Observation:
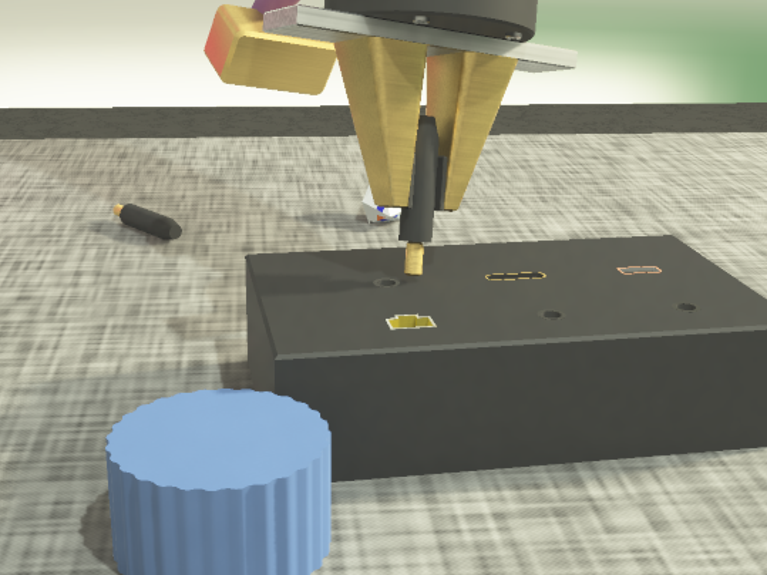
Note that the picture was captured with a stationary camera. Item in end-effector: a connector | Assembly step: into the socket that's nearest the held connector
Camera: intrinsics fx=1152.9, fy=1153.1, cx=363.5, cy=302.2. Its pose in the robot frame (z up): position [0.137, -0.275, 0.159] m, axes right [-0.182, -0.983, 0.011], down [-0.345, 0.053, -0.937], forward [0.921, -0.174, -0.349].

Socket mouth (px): [386, 282]
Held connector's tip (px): [412, 275]
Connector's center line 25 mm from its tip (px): [418, 197]
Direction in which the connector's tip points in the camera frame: [-0.07, 0.99, 0.08]
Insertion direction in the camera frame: [-0.01, 0.94, 0.35]
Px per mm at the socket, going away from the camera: 1.0
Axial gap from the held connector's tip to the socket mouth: 0.21 cm
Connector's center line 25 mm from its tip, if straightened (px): [414, 199]
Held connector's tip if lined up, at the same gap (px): [386, 276]
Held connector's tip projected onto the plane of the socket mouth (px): [412, 282]
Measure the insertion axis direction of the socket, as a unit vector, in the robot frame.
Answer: [0.00, 0.00, -1.00]
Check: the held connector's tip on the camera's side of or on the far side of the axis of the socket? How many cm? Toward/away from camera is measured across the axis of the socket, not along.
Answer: 0.13 cm to the far side
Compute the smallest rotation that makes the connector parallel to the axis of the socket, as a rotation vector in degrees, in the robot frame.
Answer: [-6, -15, 0]
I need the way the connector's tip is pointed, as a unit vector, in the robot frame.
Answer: [-0.25, 0.10, -0.96]
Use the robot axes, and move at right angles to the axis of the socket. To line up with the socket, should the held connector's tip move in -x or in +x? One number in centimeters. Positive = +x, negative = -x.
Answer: 0.06
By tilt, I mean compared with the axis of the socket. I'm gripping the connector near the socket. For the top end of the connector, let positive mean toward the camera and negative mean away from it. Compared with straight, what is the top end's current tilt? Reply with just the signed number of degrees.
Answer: -15.7
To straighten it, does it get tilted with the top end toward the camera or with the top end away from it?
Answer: Top toward
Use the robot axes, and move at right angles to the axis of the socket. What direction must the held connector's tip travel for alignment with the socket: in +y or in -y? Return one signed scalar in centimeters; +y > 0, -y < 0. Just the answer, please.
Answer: 0.84
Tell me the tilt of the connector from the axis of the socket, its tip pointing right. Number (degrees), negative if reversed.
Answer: -2.6
